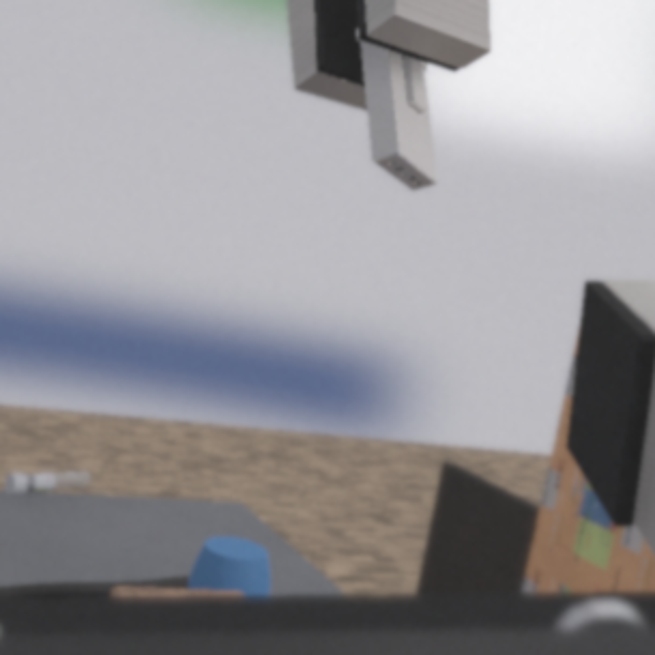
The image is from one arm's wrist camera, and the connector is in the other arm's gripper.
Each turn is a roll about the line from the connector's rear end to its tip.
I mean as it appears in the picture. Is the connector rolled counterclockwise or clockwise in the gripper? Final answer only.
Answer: clockwise

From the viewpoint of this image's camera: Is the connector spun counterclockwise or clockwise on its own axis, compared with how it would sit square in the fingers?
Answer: clockwise

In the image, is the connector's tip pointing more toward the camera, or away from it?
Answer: toward

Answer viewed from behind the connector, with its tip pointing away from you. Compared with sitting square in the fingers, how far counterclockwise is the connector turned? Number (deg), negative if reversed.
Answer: 23.4
